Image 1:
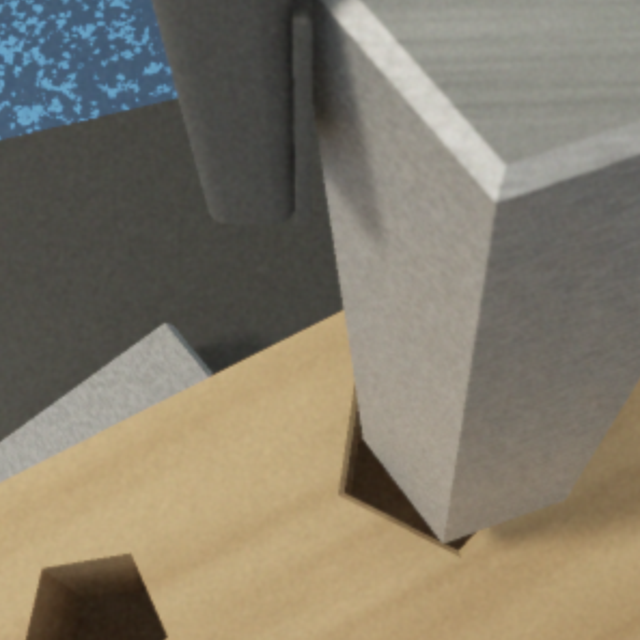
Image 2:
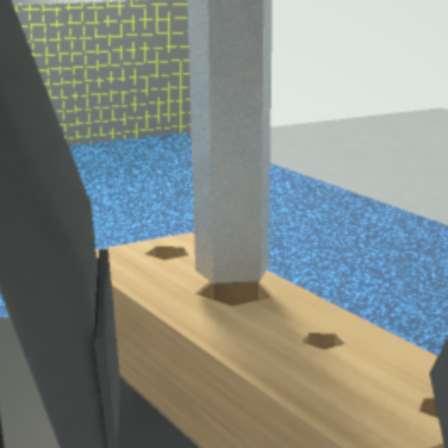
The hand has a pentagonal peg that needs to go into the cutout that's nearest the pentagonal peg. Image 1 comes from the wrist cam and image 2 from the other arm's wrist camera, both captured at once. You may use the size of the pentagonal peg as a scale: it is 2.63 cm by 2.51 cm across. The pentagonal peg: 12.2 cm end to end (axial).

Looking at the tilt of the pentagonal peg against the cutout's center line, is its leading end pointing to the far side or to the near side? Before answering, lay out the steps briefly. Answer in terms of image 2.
If it were straight, the pentagonal peg would be seen about 70° from end-on
It's seen about 72° from end-on
Its top leans 72 - 70 = 2° to the far side, so its leading end points to the near side
Answer: Near side
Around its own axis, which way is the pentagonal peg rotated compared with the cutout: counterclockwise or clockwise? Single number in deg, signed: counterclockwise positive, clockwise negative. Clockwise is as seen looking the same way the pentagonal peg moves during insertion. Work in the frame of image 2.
-27
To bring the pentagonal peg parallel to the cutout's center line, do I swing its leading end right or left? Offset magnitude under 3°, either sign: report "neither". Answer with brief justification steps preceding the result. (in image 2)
Leading end at (233, 275)
50 mm back along its center line: (232, 126)
If it were straight, that would be at (237, 127)
The difference has a component of 4.9 px left
At about 3.1 px/mm, that's 4.9 / 3.1 = 1.6 mm
Its top leans asin(1.6 / 50) = 2° that way, so its leading end points right
Answer: neither
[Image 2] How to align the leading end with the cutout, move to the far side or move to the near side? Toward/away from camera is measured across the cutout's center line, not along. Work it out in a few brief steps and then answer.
Image 2: leading end at (233, 275), cutout at (234, 290)
Image 1: leading end at (471, 438), cutout at (438, 442)
Let g be the gap along the axis, d the offset away from image 2's camera, and s the offset to the right in image 2
s ≈ -0.7 mm
In image 2 it looks 5.4 mm out along the axis: 0.93 g + 0.36 d = 5.4
In image 1 it looks 4.0 mm across the axis (right is positive): -0.99 d - 0.16 s = 4.0
Solving: g = 7.3 mm, d = -3.9 mm
Answer: Far side
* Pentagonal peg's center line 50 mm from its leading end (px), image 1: (491, 333)
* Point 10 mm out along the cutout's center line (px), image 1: (442, 424)
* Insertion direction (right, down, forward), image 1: [0.02, 0.42, 0.91]
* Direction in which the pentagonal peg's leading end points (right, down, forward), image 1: [0.06, 0.40, 0.92]
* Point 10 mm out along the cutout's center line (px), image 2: (235, 264)
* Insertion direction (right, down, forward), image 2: [0.01, 0.87, 0.49]
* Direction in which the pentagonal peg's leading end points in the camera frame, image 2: [0.04, 0.89, 0.45]
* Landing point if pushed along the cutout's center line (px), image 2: (232, 294)
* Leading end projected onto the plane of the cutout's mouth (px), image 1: (467, 451)
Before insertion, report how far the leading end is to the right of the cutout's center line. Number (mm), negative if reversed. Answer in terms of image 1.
3.8
